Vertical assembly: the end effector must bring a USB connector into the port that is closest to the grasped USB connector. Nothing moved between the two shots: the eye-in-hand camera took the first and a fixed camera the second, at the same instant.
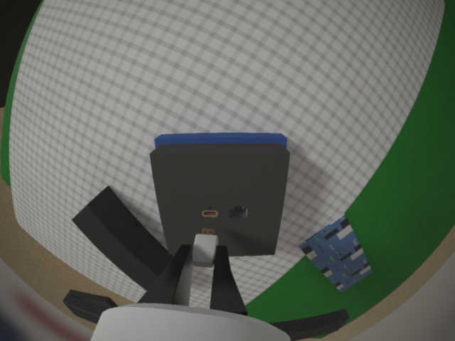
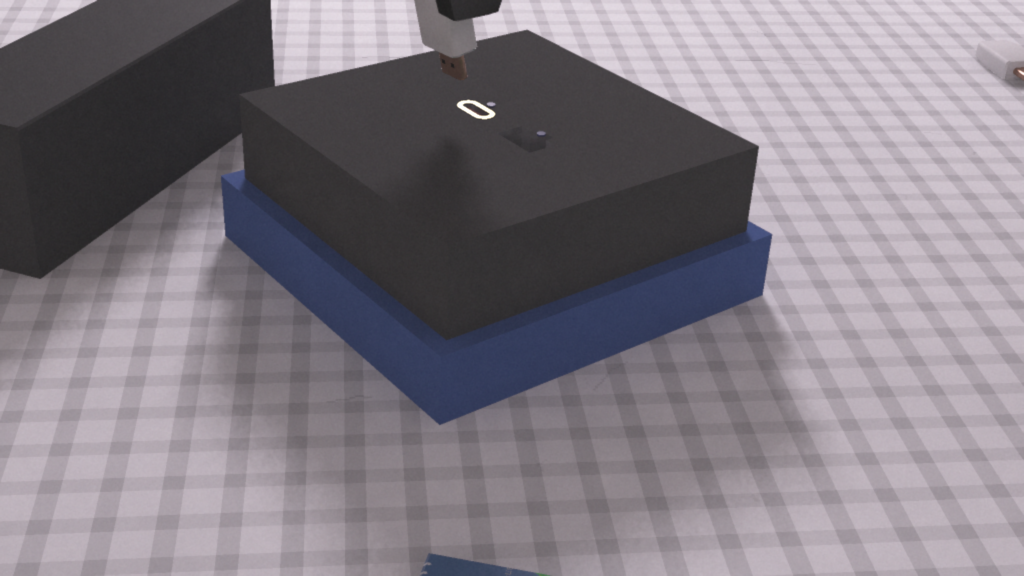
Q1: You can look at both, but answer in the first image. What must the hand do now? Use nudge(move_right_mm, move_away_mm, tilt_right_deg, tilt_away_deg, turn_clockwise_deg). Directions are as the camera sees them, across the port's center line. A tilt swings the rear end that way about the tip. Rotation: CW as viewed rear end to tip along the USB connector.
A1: nudge(-0.6, -6.0, 3, -11, 0)
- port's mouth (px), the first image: (209, 213)
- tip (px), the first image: (208, 229)
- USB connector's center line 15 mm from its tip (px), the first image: (205, 247)
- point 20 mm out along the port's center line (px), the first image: (207, 232)
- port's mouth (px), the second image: (475, 109)
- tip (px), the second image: (454, 74)
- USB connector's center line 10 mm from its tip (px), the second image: (447, 34)
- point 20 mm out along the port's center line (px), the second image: (478, 27)
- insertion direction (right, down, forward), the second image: [-0.04, 0.86, 0.52]
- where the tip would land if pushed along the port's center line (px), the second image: (454, 114)
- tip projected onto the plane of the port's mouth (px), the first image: (209, 220)
